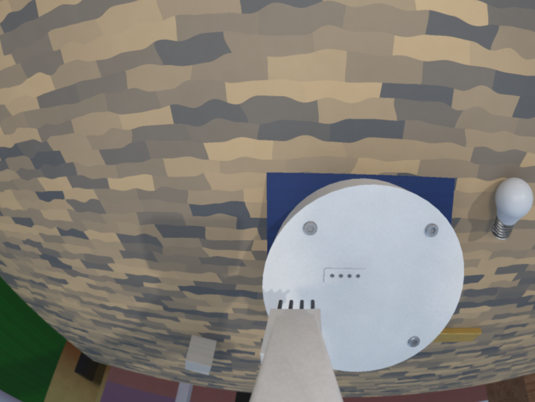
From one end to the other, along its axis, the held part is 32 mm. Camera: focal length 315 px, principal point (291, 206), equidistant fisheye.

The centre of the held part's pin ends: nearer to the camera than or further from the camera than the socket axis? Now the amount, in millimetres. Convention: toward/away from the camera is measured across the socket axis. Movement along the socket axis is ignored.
Nearer, 2.0 mm
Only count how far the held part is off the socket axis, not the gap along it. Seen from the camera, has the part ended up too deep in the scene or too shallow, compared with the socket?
Too shallow
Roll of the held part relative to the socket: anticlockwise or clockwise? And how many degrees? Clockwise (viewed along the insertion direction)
Anticlockwise, 2.0°
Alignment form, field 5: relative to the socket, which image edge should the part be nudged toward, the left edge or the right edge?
Right edge
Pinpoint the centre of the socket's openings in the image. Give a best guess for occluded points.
(345, 276)
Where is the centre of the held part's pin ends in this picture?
(296, 301)
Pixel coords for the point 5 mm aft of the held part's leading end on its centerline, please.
(296, 308)
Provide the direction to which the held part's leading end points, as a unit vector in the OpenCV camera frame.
[0.05, -0.18, 0.98]
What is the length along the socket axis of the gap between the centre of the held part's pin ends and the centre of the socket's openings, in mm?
24.3 mm
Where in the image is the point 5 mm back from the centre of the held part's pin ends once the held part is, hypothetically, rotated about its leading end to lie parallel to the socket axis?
(295, 308)
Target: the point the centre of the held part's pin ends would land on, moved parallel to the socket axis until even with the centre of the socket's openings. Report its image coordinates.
(300, 273)
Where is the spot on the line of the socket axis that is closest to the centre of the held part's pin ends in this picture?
(350, 304)
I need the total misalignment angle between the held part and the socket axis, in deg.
1.5°
